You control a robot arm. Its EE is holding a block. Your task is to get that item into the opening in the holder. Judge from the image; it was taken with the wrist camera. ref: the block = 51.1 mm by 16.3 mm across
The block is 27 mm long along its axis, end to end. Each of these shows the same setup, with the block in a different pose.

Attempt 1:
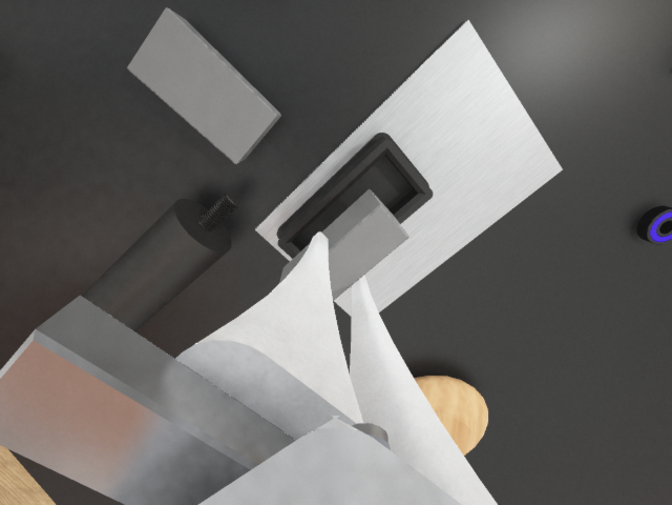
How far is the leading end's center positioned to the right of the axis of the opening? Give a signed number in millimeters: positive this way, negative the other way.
-8.9
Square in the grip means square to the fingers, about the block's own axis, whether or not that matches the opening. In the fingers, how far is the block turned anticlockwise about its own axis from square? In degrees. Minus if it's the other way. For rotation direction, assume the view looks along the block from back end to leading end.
0
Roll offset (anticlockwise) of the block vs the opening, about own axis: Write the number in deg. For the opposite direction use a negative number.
0
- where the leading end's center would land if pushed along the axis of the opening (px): [336, 235]

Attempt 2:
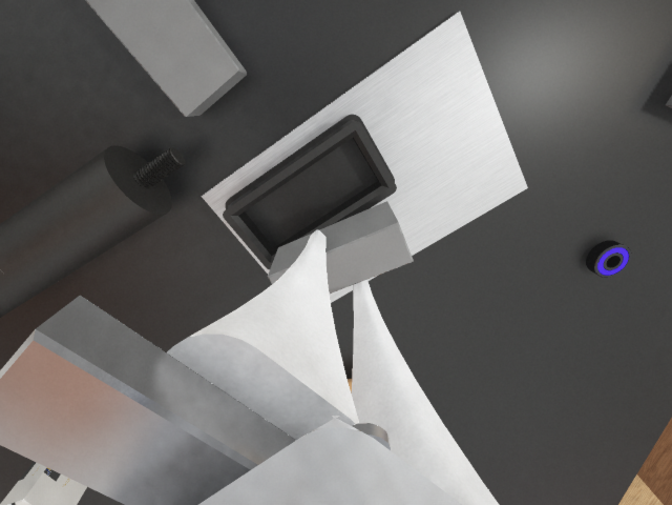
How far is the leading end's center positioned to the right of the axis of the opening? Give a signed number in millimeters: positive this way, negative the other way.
11.1
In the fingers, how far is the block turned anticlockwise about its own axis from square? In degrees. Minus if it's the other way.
-19
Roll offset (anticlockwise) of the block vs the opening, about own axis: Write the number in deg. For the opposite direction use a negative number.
-9
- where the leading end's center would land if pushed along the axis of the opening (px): [338, 239]
